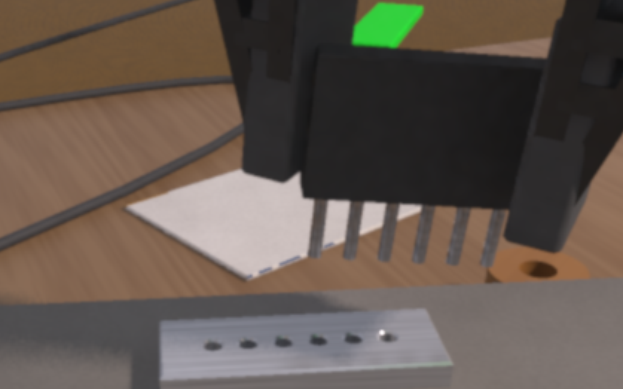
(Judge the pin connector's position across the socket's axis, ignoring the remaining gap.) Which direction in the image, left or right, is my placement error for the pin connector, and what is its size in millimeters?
Right, 13.6 mm
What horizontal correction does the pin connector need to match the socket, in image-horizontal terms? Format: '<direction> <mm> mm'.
left 13.6 mm
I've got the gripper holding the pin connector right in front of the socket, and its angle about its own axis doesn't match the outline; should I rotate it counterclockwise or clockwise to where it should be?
Rotate it 3° counterclockwise.
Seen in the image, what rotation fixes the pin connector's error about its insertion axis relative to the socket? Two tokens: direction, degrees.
anticlockwise 3
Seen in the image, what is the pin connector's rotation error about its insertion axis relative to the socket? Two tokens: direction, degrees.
clockwise 3
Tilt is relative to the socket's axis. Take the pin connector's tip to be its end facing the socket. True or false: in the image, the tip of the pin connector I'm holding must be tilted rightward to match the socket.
True
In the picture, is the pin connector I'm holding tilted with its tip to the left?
Yes
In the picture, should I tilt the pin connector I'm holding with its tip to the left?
No
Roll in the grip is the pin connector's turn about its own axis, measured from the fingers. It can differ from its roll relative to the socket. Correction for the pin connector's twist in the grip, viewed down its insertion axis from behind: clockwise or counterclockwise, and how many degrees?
Clockwise 28°
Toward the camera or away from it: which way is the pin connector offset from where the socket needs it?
Away
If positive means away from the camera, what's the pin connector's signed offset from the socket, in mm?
+9.7 mm
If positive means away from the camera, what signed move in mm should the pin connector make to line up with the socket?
-9.7 mm
